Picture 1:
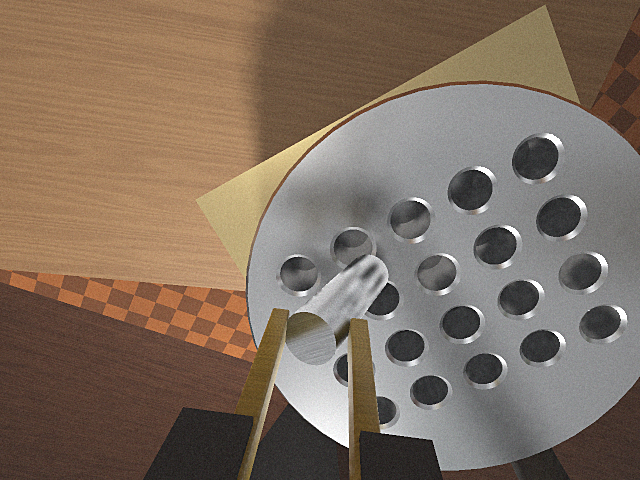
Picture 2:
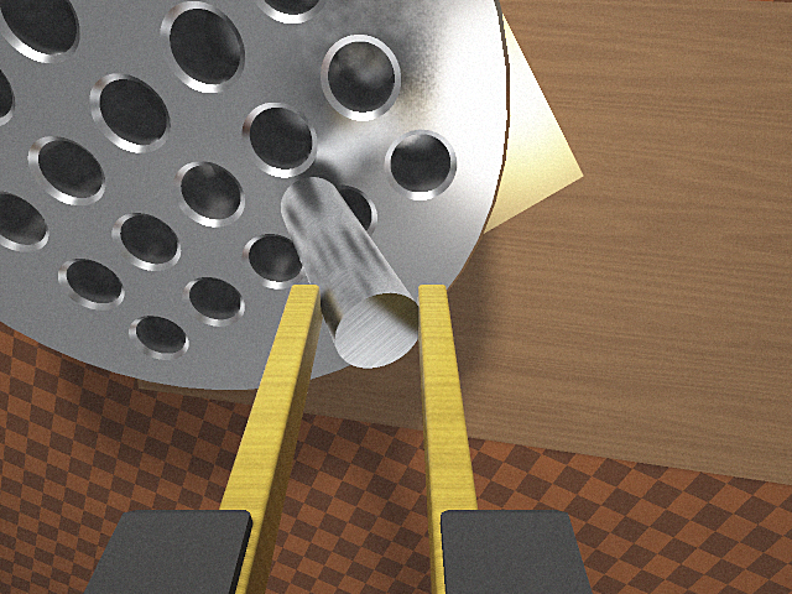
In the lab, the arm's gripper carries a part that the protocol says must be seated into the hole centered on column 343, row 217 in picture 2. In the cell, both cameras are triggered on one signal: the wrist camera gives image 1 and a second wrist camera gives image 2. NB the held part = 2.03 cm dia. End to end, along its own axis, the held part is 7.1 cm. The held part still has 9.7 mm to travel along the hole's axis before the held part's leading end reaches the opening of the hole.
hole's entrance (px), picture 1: (353, 249)
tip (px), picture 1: (368, 273)
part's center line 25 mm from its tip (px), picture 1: (352, 291)
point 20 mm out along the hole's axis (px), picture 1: (354, 262)
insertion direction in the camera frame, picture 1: [0.05, -0.28, 0.96]
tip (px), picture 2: (311, 206)
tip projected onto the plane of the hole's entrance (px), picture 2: (315, 194)
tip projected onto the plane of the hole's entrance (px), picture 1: (367, 266)
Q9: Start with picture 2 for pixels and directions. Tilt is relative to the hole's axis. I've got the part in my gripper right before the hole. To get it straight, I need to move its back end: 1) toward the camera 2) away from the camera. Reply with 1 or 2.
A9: 2
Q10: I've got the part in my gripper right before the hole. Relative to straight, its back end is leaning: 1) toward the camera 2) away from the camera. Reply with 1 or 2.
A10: 1
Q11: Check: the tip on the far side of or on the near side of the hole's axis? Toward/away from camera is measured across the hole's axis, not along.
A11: near side
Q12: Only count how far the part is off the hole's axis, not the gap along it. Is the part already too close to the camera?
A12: Yes
